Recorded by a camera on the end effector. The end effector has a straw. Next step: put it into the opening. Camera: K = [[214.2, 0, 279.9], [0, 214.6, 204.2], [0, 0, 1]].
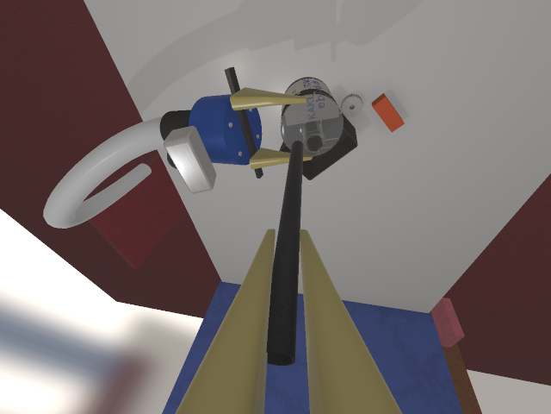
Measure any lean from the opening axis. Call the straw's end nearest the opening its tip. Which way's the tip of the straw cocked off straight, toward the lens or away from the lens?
Away
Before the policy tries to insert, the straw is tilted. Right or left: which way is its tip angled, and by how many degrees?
Right, 3.1 degrees
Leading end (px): x=297, y=146
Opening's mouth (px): x=314, y=143
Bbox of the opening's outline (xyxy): [306, 135, 323, 151]
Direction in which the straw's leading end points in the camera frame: [0.10, -0.59, 0.80]
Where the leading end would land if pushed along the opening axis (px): x=297, y=144
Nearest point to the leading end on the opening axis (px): x=315, y=145
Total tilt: 6.5 degrees
